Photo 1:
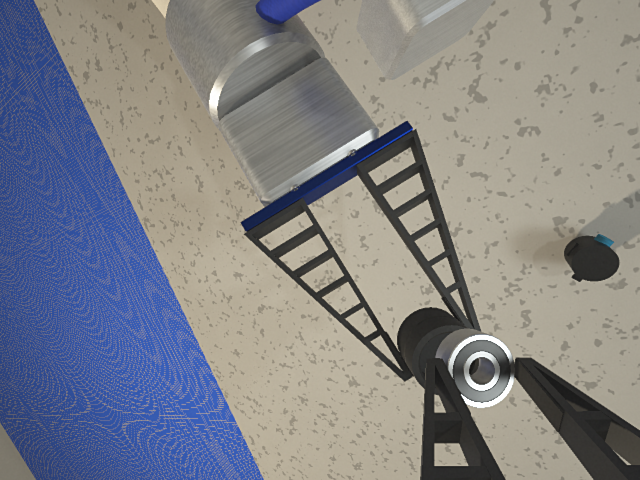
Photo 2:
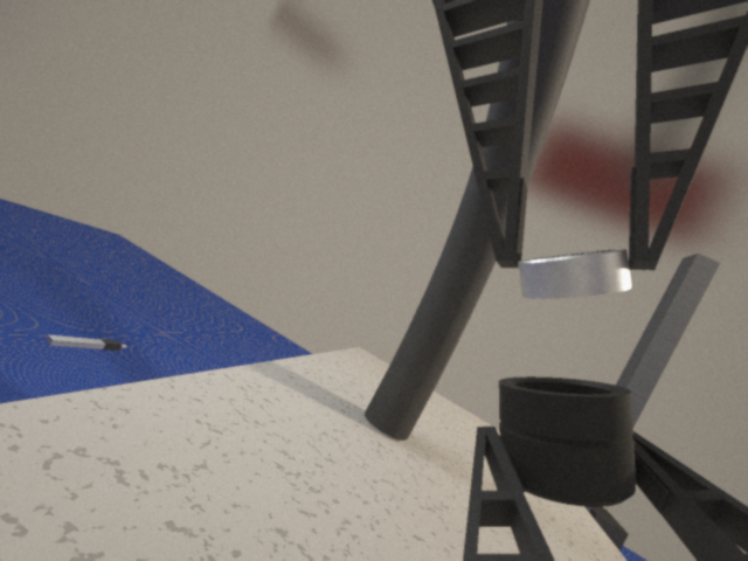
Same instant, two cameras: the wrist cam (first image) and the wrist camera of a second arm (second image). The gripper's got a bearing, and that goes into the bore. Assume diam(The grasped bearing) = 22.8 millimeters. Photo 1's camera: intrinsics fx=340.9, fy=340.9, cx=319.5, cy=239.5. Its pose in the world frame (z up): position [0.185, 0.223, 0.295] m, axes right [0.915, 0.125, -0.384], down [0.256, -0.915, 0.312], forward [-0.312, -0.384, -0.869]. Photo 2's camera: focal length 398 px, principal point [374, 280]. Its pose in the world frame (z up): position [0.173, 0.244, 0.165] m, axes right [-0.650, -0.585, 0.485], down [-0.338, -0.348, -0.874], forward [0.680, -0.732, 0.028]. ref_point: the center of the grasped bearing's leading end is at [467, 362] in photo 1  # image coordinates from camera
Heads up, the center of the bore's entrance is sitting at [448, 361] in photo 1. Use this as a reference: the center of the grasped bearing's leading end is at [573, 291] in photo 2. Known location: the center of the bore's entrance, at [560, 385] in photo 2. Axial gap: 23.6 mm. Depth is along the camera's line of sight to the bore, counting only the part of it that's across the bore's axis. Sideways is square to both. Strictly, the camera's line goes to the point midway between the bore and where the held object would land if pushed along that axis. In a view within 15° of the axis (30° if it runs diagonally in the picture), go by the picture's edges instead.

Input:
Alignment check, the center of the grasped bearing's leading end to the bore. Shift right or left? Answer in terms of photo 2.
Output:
left
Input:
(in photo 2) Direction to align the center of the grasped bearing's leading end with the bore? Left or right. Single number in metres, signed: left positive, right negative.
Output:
0.0035
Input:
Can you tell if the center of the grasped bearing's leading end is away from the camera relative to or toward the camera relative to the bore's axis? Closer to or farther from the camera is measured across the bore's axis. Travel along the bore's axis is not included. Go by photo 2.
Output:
toward
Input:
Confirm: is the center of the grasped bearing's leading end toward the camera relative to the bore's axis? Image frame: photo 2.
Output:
yes
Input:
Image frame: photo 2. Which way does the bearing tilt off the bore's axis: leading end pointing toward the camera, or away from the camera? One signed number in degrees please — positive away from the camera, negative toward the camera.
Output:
10
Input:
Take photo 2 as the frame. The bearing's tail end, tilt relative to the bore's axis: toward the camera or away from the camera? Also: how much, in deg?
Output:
toward, 10°
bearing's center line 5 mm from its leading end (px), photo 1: [475, 367]
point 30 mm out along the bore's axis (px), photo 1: [488, 406]
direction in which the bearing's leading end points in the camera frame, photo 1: [-0.12, 0.06, 0.99]
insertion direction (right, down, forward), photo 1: [-0.05, -0.13, 0.99]
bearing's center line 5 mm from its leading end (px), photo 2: [571, 270]
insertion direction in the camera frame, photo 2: [-0.02, 1.00, -0.10]
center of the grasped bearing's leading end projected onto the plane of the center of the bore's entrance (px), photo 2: [576, 394]
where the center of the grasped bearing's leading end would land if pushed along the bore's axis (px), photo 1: [439, 334]
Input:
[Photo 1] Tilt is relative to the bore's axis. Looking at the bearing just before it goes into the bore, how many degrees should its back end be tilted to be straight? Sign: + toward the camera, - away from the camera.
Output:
-5°
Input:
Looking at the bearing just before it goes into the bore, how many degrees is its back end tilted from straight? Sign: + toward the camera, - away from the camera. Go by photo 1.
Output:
+5°
